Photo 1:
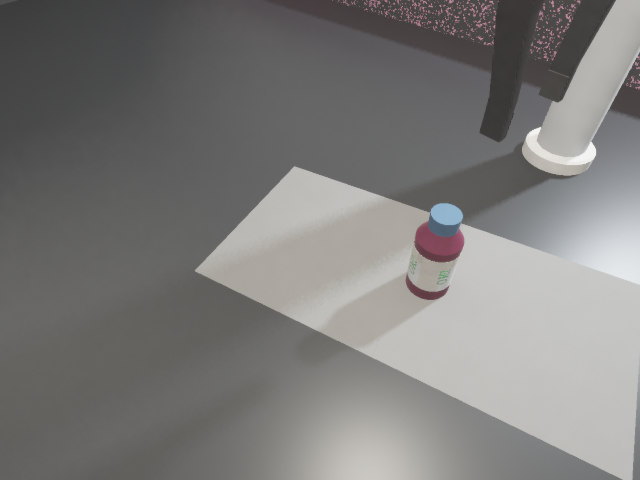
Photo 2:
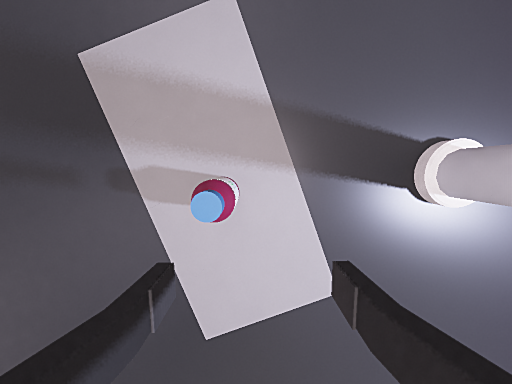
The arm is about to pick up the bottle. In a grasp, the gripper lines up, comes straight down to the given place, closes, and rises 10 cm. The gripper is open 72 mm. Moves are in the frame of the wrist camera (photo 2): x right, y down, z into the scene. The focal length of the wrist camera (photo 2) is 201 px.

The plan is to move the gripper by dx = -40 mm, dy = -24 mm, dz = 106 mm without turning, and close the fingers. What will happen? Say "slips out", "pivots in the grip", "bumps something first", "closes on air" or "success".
success

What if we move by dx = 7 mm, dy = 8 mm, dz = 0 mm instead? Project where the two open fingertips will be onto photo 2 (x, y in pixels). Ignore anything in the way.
(191, 296) and (347, 294)

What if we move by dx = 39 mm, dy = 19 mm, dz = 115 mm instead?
(258, 249) and (327, 248)
